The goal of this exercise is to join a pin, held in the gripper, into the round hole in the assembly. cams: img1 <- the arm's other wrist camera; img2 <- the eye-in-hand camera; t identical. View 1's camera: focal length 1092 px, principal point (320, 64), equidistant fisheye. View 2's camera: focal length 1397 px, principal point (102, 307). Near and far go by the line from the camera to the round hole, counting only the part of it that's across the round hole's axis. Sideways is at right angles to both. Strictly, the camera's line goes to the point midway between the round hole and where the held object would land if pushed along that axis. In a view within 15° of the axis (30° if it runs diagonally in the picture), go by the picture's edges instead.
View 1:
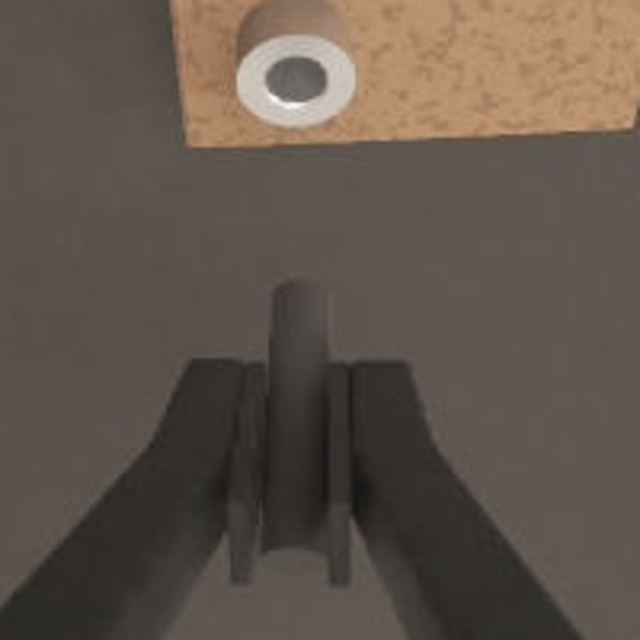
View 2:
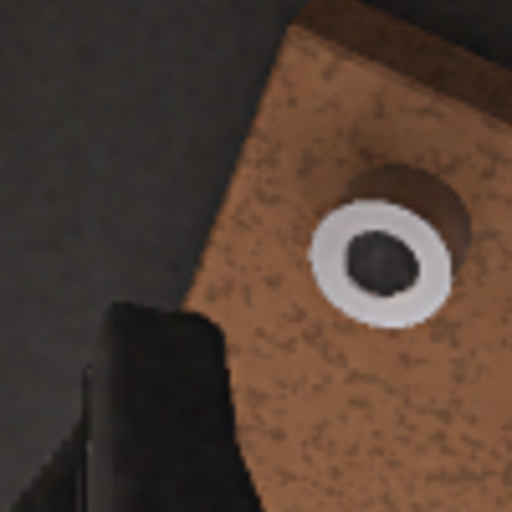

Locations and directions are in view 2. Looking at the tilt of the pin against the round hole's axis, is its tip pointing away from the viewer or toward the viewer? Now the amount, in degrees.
3.6 deg away
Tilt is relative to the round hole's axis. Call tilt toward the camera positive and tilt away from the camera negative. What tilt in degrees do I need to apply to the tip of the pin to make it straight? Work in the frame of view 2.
+3.6°
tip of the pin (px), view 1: (301, 297)
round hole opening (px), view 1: (296, 82)
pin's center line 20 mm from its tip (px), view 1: (297, 422)
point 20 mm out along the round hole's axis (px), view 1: (301, 179)
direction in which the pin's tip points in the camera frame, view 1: [0.01, -0.64, 0.77]
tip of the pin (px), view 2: (191, 342)
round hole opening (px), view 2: (379, 265)
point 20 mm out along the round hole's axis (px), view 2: (328, 354)
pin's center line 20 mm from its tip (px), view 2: (115, 443)
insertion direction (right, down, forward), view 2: [0.43, -0.52, 0.74]
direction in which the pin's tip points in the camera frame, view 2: [0.42, -0.47, 0.78]
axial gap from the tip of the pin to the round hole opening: 30 mm
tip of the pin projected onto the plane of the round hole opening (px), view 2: (284, 213)
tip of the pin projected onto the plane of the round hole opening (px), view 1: (293, 147)
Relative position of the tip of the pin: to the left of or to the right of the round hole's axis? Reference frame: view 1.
left
